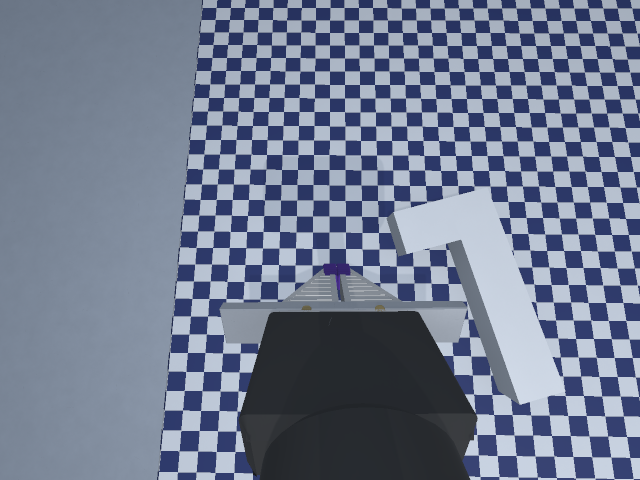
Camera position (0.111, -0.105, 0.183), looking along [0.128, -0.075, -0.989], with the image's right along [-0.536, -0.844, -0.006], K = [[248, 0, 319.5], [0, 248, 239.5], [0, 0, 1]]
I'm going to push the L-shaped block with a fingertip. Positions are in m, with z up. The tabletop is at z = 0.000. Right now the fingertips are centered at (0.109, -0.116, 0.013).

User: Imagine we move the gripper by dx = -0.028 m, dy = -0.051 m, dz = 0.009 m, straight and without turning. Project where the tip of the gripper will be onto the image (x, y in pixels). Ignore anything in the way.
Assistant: (426, 263)

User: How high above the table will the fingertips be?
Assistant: 0.022 m

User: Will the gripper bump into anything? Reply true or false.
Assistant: false
